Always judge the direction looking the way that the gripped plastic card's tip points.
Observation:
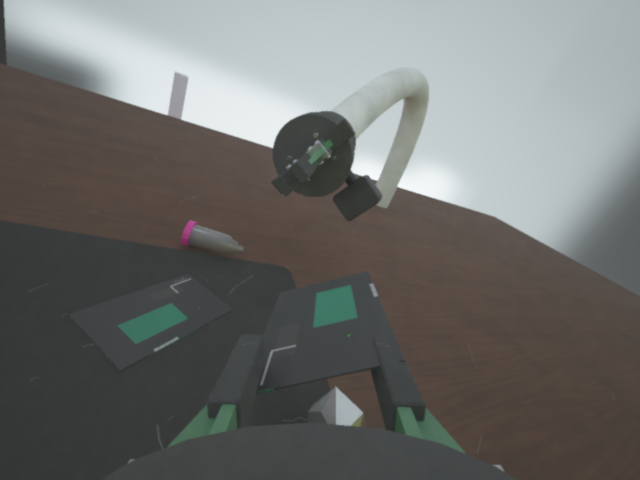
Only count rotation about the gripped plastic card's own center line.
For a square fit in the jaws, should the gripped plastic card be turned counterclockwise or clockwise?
clockwise
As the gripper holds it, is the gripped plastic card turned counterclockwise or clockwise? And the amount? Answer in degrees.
counterclockwise, 16°
